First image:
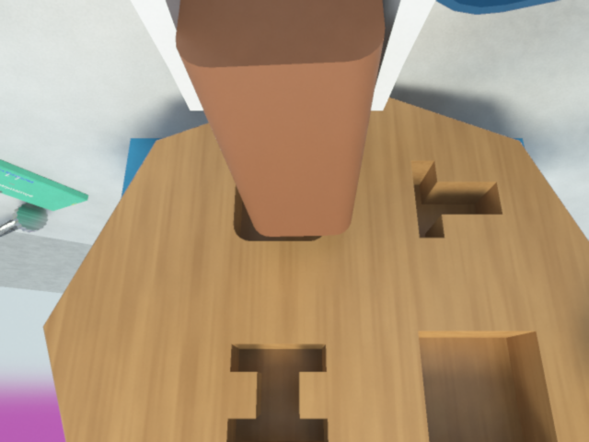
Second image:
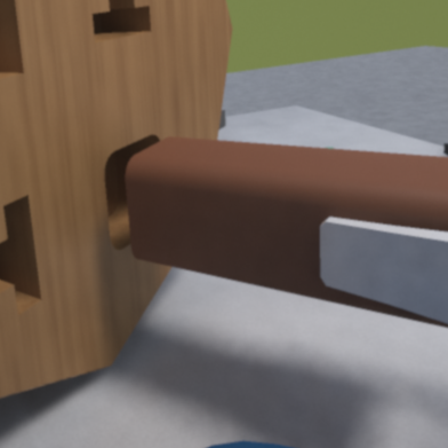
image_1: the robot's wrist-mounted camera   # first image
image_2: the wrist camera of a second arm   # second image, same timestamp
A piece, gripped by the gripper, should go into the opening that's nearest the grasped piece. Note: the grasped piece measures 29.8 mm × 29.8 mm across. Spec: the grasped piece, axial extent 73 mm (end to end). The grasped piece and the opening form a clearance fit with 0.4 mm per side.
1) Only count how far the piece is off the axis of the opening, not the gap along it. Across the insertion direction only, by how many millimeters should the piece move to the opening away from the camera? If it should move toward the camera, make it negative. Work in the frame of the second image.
+7.2 mm

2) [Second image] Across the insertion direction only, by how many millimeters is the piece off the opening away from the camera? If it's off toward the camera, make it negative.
-7.2 mm

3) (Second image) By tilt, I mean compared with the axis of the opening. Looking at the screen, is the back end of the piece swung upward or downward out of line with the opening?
upward

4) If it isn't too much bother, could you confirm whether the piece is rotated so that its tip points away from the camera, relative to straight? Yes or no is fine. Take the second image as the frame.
No

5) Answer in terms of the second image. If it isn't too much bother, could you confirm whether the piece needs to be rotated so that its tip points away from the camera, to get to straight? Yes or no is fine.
Yes
